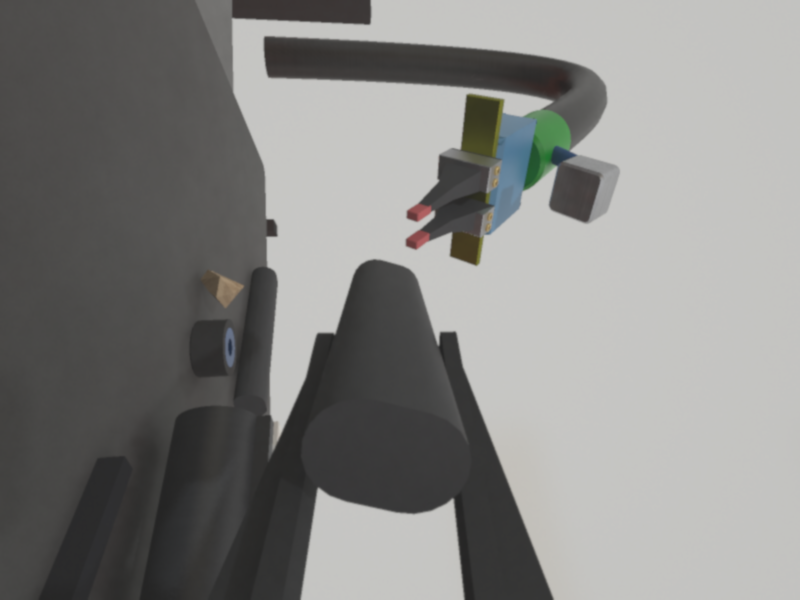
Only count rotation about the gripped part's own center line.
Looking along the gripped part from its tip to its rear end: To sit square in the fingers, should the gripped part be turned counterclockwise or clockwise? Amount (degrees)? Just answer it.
Clockwise, 17 deg

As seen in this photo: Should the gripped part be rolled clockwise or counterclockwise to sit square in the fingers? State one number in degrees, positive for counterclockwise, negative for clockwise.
17

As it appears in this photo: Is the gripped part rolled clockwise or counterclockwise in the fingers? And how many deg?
Clockwise, 17 deg
